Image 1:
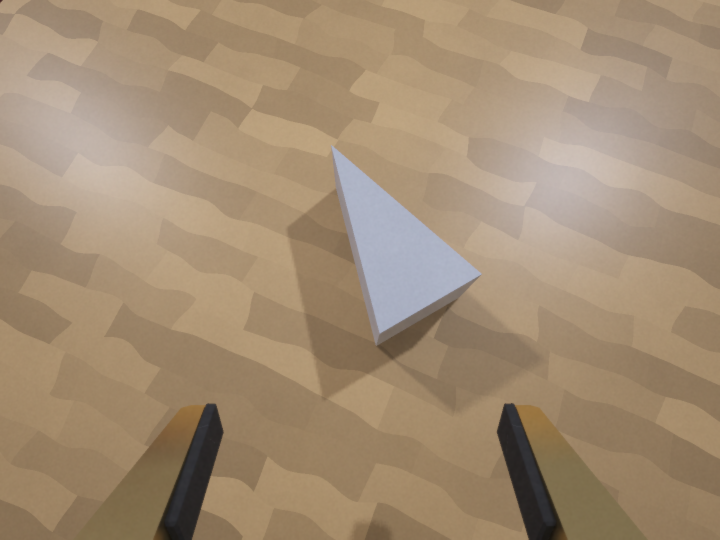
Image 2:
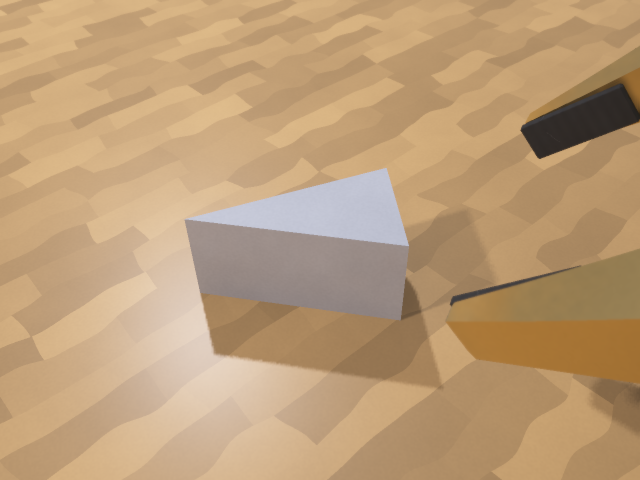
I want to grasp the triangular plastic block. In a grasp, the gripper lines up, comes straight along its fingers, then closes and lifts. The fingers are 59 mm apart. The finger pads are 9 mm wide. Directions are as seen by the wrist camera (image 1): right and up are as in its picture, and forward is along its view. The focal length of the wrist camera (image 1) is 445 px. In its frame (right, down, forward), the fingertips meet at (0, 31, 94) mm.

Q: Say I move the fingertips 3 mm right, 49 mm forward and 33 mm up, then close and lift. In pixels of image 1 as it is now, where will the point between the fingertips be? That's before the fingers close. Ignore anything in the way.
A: (368, 263)

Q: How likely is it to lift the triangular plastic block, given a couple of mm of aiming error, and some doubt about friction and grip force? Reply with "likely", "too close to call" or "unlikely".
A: too close to call

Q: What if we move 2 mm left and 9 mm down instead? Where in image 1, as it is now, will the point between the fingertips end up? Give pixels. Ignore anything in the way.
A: (351, 458)
